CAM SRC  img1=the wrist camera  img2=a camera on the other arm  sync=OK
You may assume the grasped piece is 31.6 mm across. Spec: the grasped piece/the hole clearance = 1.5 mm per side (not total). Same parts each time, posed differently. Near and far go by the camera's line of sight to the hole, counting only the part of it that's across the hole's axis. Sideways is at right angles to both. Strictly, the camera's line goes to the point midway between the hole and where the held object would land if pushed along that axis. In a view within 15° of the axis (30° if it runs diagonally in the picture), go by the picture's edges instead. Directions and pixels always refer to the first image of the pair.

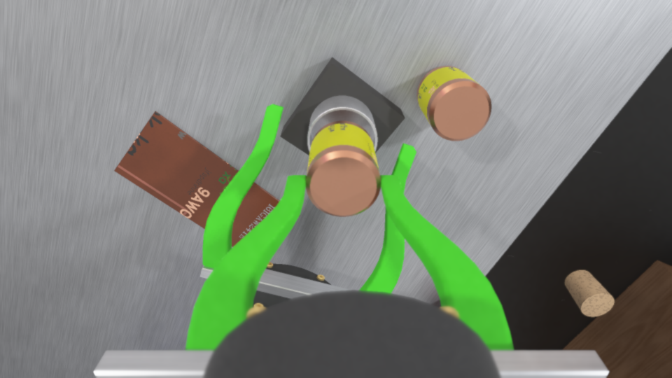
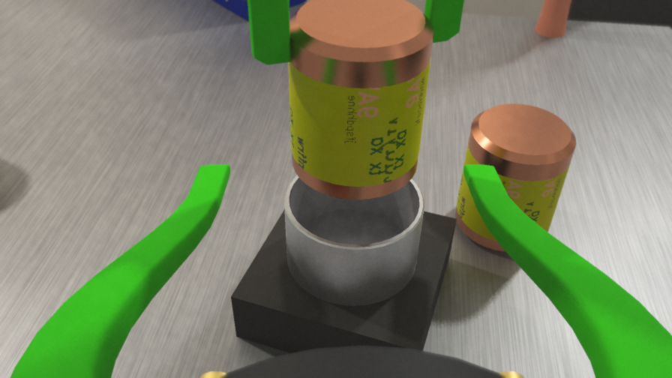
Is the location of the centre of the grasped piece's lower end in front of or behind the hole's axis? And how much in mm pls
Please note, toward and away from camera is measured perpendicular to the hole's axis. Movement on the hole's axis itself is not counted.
in front, 0.4 mm

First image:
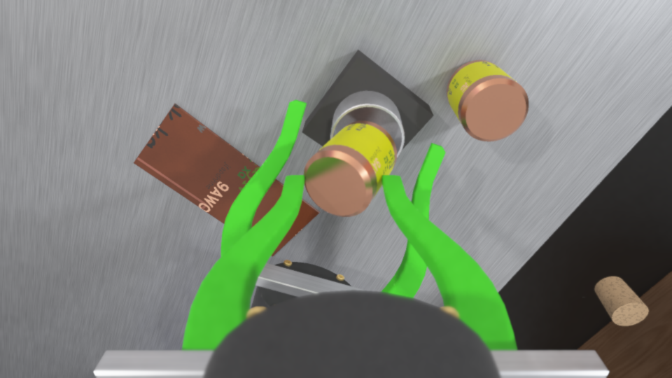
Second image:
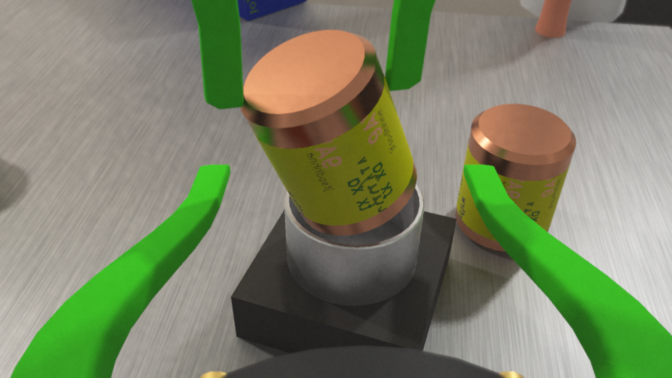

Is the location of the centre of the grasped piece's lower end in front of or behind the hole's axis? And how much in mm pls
behind, 3.0 mm

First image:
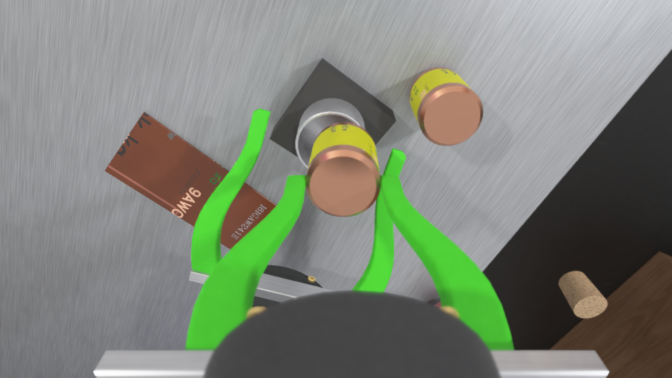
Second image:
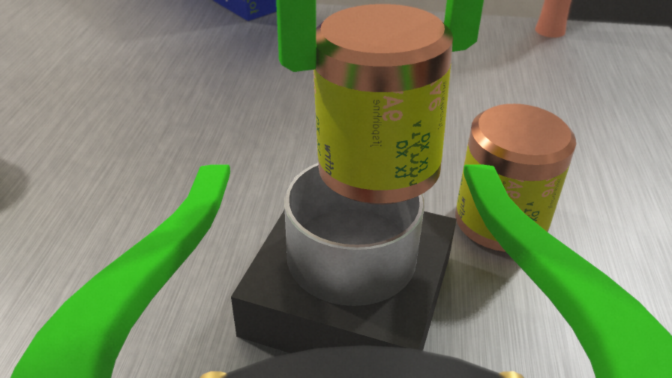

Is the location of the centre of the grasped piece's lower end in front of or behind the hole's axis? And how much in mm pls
in front, 0.7 mm

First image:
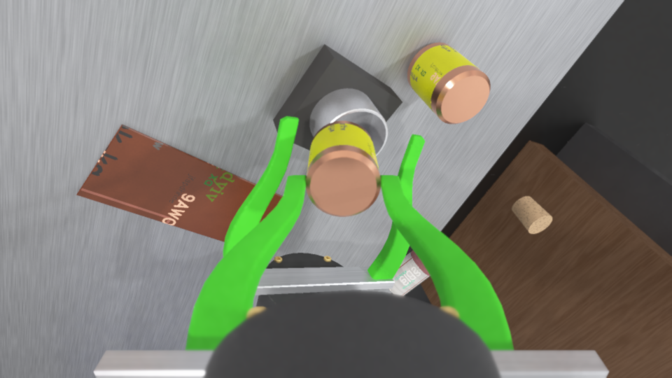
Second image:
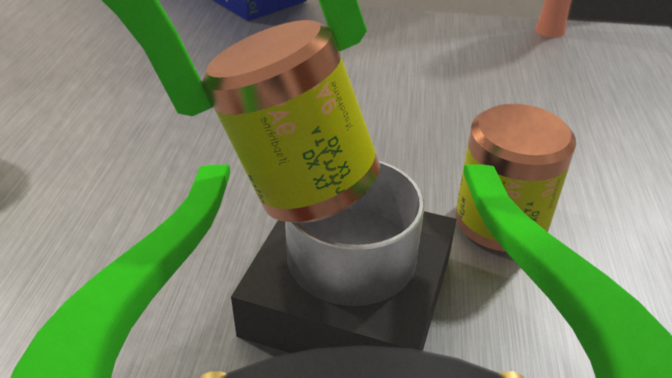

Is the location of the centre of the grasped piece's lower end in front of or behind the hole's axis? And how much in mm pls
in front, 3.7 mm
